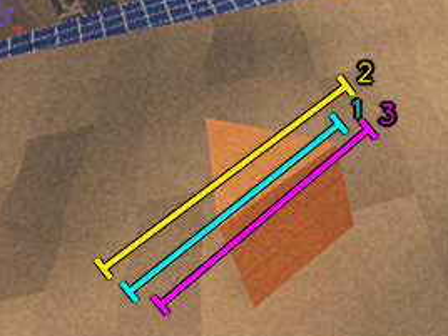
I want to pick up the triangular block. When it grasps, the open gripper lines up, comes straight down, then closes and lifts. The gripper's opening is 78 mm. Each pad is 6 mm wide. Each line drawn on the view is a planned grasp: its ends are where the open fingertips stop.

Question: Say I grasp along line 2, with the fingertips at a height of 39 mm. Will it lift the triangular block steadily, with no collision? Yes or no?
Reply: No
